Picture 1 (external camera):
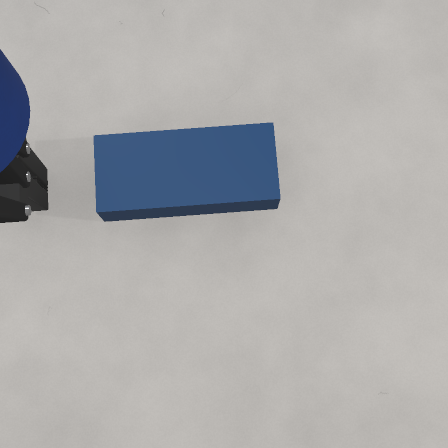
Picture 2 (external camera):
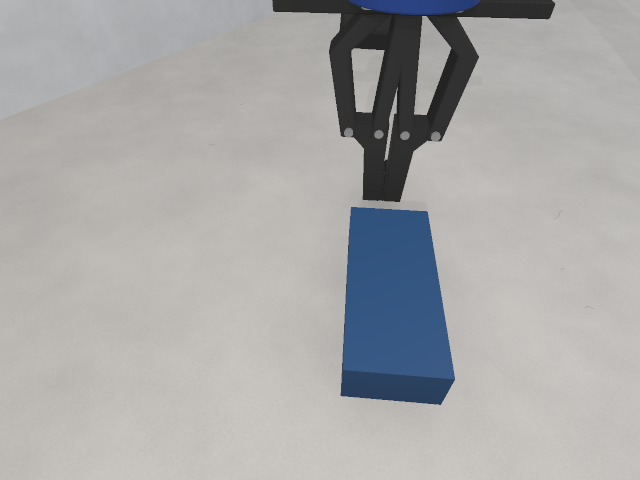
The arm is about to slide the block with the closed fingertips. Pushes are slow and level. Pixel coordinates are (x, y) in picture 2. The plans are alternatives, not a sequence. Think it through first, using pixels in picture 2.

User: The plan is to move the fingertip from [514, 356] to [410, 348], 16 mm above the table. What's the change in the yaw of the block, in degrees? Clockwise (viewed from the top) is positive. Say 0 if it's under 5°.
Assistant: Center of mass: [389, 292]
Looking along the push, its line passes 30 mm left of the center of mass.
Pushing on the left turns it clockwise.
Answer: 24

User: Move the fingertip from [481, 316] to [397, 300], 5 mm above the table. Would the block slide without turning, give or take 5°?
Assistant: Center of mass: [389, 292]
Looking along the push, its line passes 1 mm right of the center of mass.
That leaves almost no lever to turn it.
Answer: Yes.
